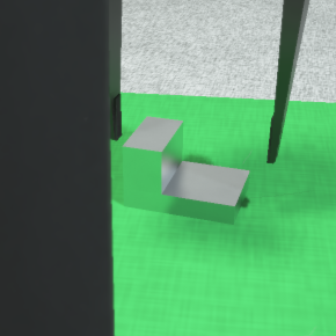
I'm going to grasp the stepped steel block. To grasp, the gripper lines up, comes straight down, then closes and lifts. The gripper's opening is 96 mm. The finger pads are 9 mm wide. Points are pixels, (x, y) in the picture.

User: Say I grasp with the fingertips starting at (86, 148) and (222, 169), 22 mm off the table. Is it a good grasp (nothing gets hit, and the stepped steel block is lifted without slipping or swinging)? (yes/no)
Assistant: yes
